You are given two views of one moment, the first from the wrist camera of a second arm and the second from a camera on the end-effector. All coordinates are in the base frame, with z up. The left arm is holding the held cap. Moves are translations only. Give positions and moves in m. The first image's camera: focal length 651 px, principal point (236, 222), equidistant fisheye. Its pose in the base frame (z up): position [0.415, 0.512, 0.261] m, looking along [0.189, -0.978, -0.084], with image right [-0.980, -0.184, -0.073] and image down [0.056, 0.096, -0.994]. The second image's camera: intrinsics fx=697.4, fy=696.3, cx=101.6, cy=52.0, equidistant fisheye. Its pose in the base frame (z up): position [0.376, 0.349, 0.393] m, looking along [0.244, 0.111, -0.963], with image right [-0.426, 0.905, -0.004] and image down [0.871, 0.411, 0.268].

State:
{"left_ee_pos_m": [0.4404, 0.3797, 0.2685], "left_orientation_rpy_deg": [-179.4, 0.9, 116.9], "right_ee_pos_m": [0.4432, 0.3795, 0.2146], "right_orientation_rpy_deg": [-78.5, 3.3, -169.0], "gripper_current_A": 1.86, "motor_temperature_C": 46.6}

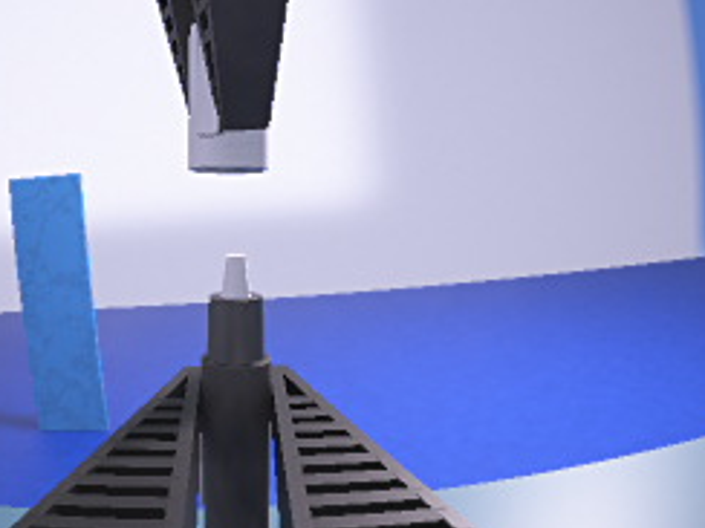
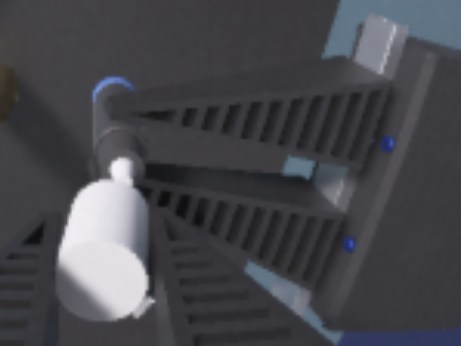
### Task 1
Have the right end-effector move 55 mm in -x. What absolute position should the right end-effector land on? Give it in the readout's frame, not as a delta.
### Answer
[0.3882, 0.3795, 0.2146]
